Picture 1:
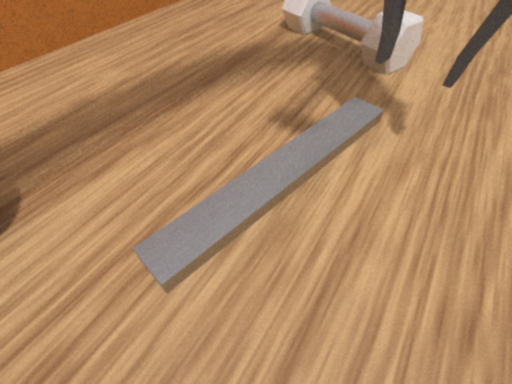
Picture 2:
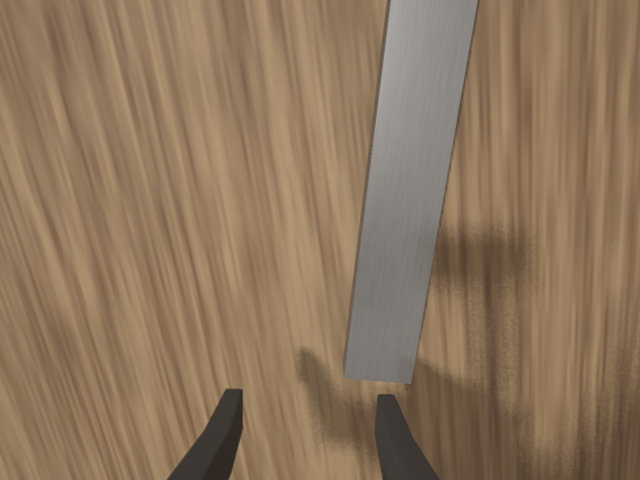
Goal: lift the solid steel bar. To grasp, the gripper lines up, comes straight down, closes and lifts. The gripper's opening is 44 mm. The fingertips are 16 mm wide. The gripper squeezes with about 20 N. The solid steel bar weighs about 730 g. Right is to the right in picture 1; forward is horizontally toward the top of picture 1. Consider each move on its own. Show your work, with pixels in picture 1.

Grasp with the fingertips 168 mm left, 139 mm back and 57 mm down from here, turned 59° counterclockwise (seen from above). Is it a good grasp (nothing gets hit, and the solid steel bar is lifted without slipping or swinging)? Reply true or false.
Open fingertips: (118, 299) and (199, 277)
Their height above the table: 6 mm
Way in: clear.
The fingers overlap it by 7 mm from their tips.
They meet a corner or a slope.
That's too steep for friction to hold.
Answer: false

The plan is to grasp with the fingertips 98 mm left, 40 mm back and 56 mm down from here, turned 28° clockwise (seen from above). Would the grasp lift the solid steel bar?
Open fingertips: (267, 146) and (289, 183)
Their height above the table: 7 mm
Way in: a finger hits the solid steel bar at (300, 176).
Answer: No

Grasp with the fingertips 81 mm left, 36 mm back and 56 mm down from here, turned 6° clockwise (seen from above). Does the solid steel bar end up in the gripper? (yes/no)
Open fingertips: (279, 146) and (320, 175)
Their height above the table: 7 mm
Way in: clear.
The fingers overlap it by 6 mm from their tips.
Width at the pads: 31 mm
Once gripped, the pads press on it head-on.
Weight: about 730 g
Center of mass: (285, 170), 16 mm horizontally from the middle of where it's gripped
The pads can hold that.
Answer: yes
